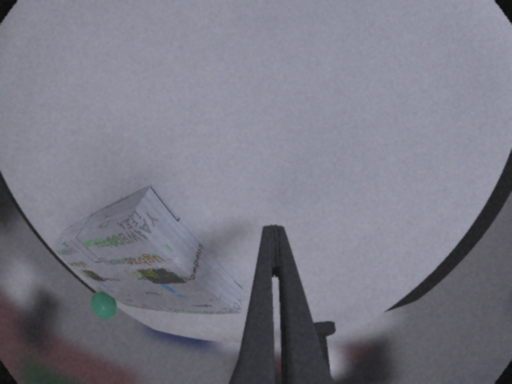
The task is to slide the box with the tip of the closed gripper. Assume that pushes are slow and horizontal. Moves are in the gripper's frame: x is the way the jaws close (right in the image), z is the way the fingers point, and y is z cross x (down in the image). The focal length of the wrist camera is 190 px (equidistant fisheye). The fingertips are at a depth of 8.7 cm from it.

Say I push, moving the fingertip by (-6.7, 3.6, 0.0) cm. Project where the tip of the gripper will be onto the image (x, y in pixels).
(165, 261)

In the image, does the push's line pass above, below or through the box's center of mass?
Through it

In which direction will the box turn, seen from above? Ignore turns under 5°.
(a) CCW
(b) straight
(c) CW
b
